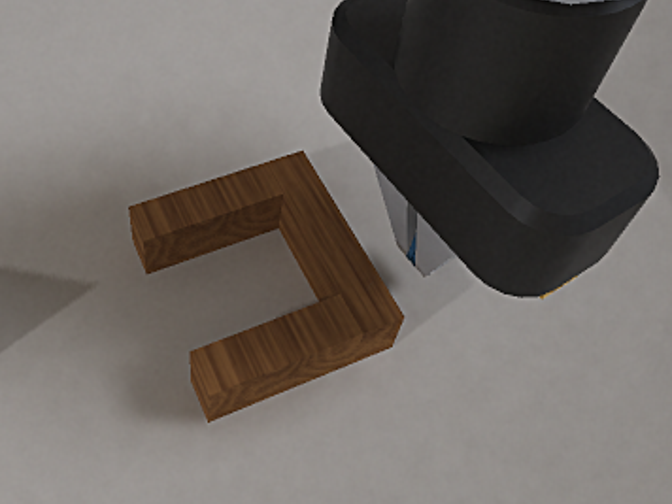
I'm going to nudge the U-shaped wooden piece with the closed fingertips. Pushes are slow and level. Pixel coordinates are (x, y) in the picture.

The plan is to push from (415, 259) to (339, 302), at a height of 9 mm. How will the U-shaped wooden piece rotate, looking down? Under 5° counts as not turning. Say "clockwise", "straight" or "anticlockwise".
clockwise

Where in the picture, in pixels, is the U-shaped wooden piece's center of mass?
(275, 270)
